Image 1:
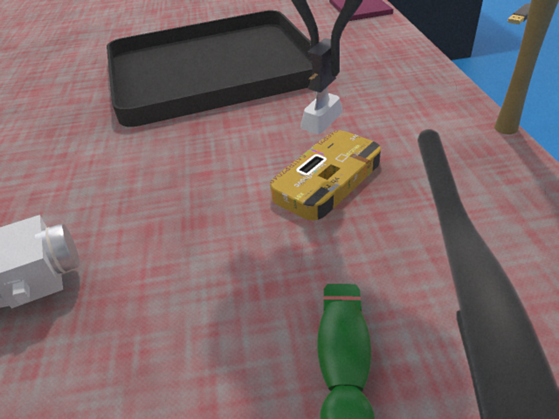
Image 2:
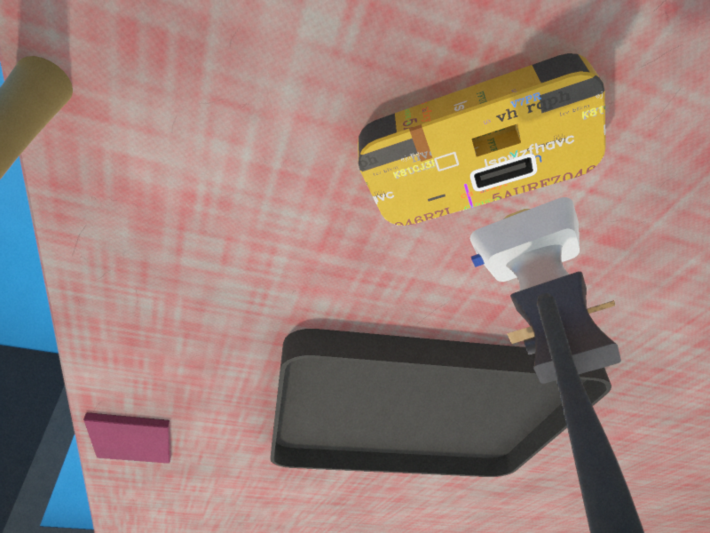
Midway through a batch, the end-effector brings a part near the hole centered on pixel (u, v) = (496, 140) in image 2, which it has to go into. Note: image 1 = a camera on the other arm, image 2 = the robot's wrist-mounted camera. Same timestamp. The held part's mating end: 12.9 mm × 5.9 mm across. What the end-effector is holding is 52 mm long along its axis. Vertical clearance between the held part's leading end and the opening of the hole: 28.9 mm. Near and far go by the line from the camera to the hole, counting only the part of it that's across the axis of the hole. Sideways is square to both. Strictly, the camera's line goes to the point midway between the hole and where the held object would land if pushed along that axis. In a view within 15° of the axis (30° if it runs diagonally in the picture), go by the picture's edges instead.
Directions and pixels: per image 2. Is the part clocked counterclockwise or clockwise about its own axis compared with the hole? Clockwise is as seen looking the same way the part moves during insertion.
Counterclockwise
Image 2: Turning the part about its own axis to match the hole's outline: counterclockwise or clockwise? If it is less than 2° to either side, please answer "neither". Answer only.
Clockwise
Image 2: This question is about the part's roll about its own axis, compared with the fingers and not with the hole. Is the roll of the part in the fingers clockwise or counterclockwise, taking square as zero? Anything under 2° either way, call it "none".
Counterclockwise
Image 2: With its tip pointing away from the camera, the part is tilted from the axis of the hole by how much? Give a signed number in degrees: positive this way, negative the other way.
3.2
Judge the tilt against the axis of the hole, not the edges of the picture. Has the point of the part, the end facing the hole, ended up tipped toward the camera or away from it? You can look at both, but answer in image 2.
Away from it
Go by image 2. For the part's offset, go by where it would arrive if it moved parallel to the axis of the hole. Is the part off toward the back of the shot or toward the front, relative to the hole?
Toward the back
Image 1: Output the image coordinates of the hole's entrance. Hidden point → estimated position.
(329, 171)
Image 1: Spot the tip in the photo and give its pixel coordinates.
(321, 129)
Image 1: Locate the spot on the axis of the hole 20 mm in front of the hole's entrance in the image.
(329, 145)
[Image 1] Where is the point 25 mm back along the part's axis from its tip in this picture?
(322, 92)
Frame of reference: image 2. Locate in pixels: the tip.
(516, 214)
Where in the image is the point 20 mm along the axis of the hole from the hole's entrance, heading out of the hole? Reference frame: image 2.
(509, 180)
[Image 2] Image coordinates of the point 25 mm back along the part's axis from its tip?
(541, 275)
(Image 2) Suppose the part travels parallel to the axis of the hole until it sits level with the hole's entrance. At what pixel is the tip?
(497, 155)
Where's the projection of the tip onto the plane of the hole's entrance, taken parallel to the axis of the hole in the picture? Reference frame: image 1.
(322, 168)
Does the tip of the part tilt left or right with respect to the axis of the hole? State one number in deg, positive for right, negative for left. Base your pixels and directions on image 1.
-1.5
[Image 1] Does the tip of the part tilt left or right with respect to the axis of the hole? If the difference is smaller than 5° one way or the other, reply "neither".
neither
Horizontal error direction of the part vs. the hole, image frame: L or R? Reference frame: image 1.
L
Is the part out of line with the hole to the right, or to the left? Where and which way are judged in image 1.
left
